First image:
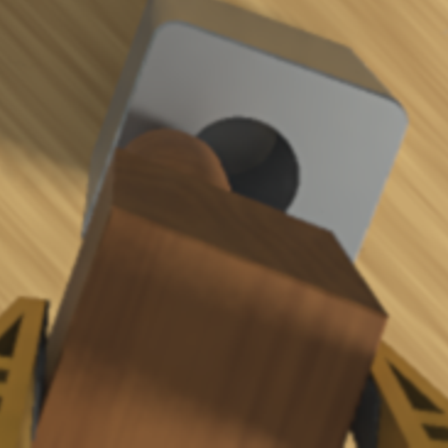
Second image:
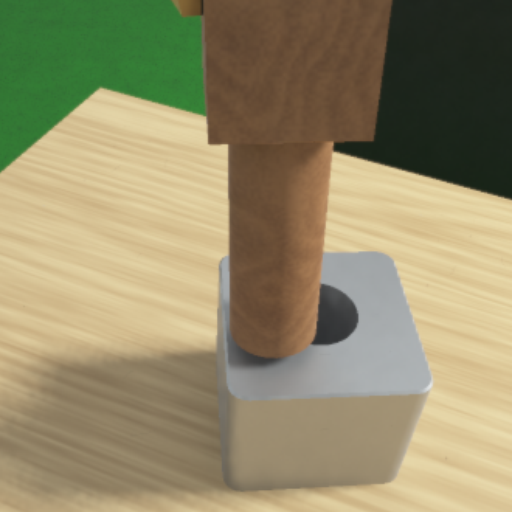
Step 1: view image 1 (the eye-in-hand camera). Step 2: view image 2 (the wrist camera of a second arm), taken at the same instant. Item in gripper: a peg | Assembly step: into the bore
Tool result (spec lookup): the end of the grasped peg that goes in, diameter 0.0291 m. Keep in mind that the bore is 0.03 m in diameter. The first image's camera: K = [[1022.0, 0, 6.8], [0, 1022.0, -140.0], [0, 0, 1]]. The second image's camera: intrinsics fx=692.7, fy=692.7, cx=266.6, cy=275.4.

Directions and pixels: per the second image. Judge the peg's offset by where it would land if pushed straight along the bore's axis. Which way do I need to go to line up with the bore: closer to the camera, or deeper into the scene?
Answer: Deeper into the scene.
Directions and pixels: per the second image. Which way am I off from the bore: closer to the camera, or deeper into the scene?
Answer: Closer to the camera.
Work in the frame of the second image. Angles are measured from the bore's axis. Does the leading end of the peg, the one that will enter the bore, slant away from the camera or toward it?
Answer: toward
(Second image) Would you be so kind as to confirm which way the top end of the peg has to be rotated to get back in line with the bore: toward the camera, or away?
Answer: Toward
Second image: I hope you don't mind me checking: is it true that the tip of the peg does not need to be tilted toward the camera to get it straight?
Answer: Yes
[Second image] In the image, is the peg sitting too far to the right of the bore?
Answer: No
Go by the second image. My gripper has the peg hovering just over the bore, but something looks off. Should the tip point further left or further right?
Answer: Further left.
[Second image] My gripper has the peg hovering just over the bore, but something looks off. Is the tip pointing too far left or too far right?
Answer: Too far right.
